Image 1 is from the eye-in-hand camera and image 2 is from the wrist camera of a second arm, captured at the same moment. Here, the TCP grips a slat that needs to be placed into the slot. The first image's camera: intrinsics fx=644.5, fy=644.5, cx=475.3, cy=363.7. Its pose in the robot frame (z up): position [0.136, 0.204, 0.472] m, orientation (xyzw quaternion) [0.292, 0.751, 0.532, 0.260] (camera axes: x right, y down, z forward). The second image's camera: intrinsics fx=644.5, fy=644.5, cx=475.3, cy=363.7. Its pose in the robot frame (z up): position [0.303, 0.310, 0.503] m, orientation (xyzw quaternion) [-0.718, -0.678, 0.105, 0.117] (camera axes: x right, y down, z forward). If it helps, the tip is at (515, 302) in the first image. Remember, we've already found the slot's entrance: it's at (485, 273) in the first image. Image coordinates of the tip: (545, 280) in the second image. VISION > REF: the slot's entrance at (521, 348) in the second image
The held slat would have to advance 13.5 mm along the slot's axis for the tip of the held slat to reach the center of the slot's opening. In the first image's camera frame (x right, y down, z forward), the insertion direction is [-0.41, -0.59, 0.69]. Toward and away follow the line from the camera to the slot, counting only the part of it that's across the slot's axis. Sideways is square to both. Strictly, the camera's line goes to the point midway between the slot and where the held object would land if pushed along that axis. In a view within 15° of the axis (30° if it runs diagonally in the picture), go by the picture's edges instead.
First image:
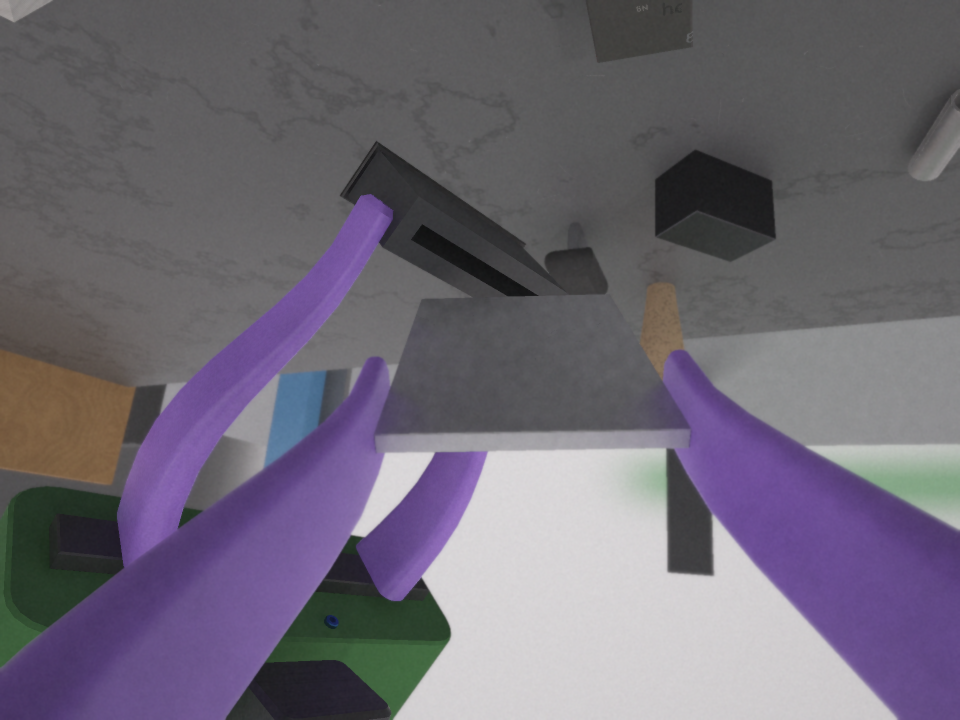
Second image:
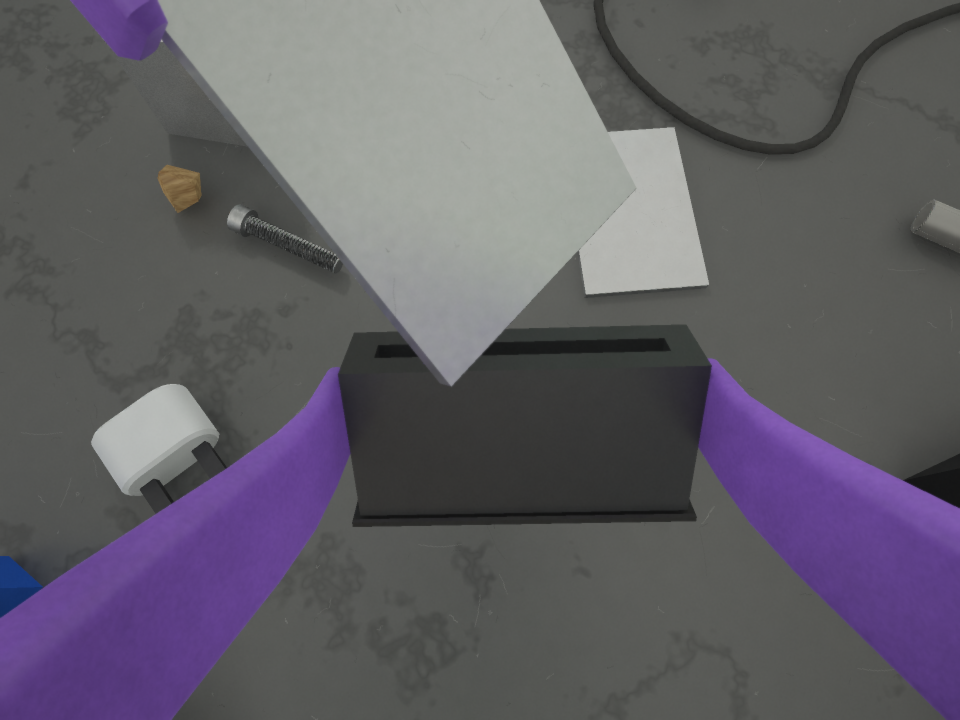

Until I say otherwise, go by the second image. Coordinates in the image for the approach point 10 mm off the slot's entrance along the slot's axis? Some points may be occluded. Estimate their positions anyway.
(521, 298)
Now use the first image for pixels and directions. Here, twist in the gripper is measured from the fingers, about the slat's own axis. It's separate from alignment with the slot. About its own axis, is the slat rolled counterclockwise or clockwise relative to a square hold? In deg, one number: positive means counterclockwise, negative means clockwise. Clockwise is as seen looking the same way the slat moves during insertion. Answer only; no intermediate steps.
0
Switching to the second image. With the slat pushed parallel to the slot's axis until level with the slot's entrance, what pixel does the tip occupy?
(543, 347)
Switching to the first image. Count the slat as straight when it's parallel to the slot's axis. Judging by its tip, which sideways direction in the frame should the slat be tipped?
Left
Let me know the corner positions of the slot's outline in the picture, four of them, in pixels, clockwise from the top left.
(422, 224), (547, 301), (537, 313), (410, 239)
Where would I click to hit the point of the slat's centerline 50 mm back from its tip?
(523, 370)
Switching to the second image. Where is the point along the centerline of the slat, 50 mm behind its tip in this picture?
(371, 10)
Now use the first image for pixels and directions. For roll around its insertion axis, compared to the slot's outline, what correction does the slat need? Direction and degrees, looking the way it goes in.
Clockwise 40°
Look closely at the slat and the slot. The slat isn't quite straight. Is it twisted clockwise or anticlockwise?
anticlockwise
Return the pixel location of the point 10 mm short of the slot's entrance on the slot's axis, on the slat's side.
(500, 290)
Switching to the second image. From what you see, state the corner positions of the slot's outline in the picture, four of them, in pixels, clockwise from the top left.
(378, 345), (664, 338), (671, 351), (373, 358)
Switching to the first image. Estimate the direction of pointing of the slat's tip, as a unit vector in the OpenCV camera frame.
[0.02, -0.38, 0.93]
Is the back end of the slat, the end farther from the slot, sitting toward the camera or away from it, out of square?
Toward the camera
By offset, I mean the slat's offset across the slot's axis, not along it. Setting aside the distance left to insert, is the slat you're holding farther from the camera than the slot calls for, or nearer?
Farther
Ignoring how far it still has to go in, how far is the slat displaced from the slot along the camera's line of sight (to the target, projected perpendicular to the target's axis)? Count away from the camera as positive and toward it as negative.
+4 mm
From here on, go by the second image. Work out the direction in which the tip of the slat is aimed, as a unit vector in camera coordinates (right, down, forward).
[0.54, 0.71, 0.44]
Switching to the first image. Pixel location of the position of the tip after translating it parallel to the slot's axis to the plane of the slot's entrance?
(494, 278)
